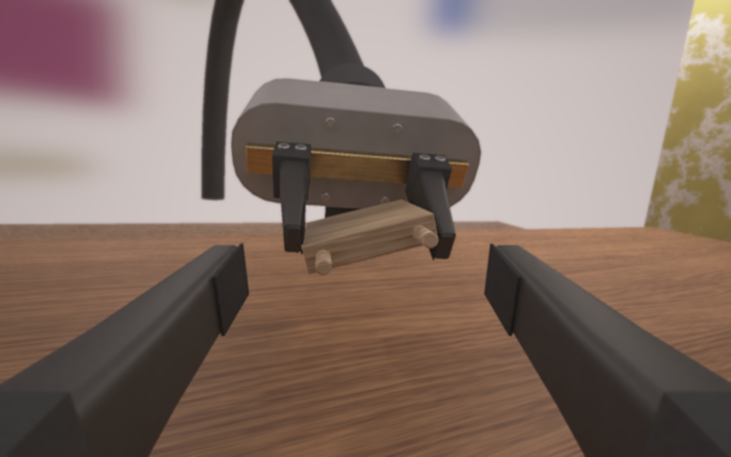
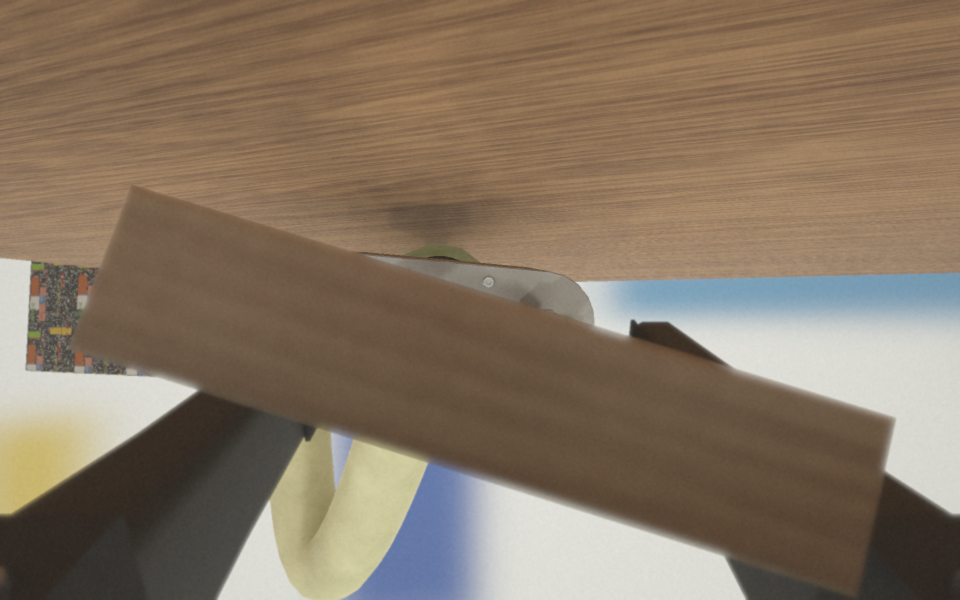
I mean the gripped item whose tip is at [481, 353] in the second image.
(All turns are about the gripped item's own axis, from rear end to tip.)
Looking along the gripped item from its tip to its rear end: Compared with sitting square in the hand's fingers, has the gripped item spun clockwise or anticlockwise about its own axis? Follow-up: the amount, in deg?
17° anticlockwise
